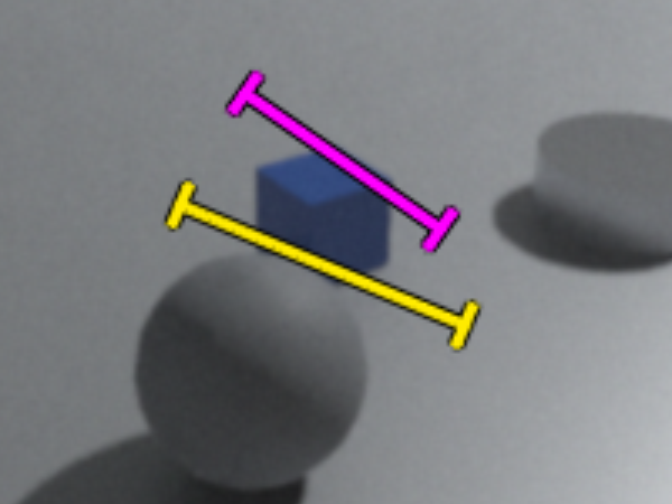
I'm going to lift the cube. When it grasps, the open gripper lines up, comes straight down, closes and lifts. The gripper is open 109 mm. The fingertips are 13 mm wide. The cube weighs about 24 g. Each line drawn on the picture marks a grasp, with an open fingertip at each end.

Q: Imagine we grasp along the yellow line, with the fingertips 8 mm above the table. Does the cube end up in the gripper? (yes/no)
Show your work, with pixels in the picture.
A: Open fingertips: [180, 205] and [464, 325]
Way in: clear.
The fingers overlap it by 21 mm from their tips.
Width at the pads: 29 mm
Once gripped, the pads press on it head-on.
Weight: about 24 g
Center of mass: [322, 217], 13 mm horizontally from the middle of where it's gripped
The pads can hold that.
Answer: yes
